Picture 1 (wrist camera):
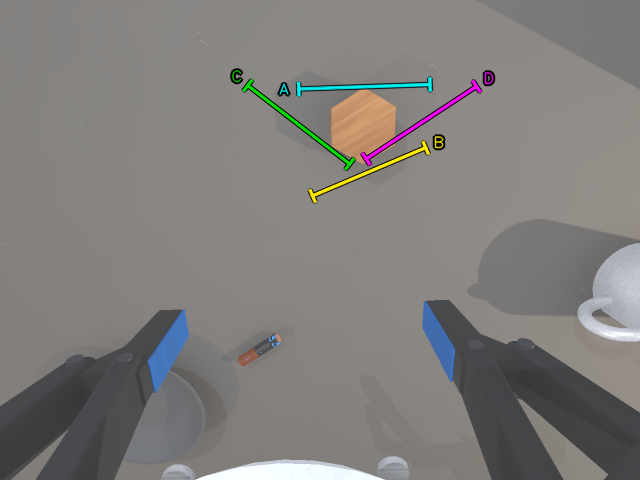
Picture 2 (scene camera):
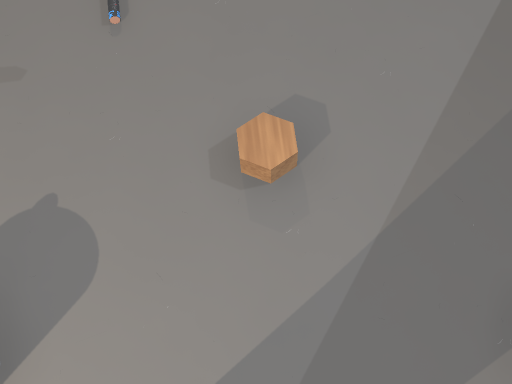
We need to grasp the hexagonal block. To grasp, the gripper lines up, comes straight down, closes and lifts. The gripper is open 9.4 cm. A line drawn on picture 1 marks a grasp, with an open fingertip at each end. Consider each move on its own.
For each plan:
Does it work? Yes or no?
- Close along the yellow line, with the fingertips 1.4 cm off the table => No
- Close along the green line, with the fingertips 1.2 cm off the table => No
